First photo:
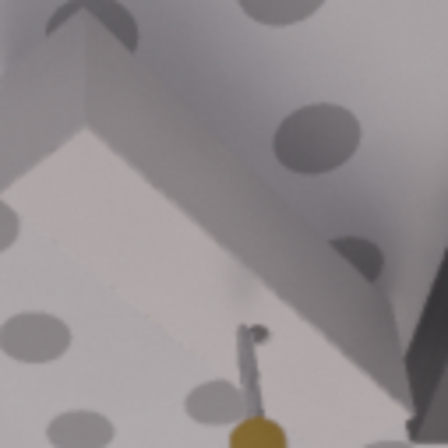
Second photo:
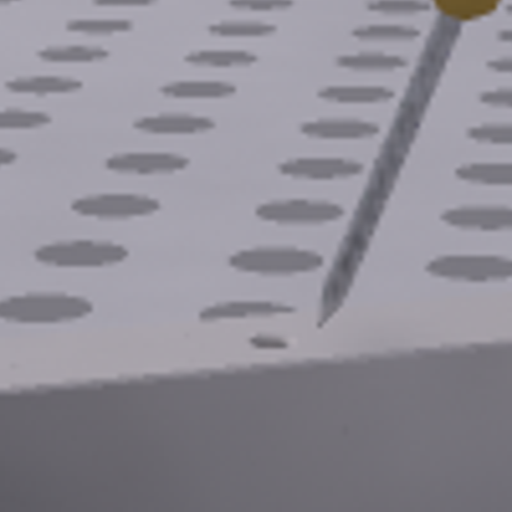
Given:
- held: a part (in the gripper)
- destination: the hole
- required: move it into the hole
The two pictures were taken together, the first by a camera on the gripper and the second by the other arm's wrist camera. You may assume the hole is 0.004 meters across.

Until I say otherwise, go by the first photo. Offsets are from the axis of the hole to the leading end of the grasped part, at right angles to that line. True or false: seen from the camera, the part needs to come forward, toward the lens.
False
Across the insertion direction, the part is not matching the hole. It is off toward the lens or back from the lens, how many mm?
Toward the lens, 4.7 mm.
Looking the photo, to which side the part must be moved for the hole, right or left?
Right
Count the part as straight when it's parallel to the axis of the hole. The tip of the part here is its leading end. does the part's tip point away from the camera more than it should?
yes
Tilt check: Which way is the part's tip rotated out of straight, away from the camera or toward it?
The tip is rotated 22° away from the camera.
